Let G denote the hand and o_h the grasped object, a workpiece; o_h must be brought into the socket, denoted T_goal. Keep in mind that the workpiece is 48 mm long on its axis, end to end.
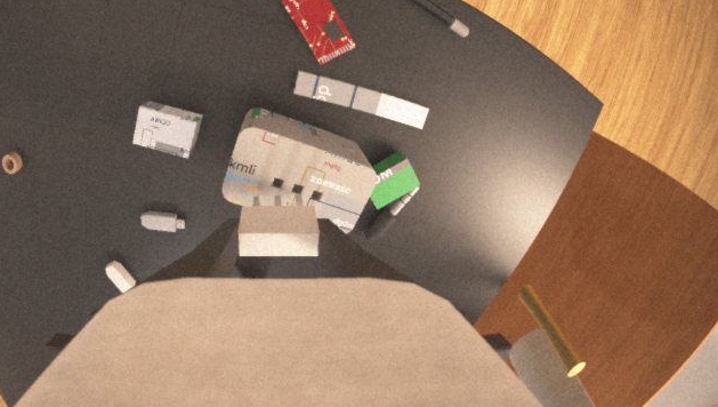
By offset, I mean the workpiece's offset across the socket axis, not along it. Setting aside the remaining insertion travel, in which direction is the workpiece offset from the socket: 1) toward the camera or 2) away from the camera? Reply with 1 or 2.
2

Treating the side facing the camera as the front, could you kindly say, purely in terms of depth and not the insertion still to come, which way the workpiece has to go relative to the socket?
Toward the front

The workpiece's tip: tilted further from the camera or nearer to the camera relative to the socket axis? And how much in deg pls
Nearer, 0.2°

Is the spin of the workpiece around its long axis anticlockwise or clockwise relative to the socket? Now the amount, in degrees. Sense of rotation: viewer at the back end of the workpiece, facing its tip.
Anticlockwise, 19.4°

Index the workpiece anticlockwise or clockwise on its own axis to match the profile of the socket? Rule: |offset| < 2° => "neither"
Clockwise

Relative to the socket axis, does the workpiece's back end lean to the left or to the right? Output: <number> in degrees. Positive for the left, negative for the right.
-0.4

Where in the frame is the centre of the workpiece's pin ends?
(277, 198)

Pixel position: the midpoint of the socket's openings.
(297, 189)

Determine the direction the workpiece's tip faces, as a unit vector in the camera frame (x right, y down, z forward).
[-0.01, -0.53, 0.85]

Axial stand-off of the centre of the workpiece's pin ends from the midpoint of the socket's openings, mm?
3.6 mm

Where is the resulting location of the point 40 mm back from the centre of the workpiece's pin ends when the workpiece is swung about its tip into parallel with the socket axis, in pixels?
(277, 236)

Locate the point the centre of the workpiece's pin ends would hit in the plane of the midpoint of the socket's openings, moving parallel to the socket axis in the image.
(277, 195)
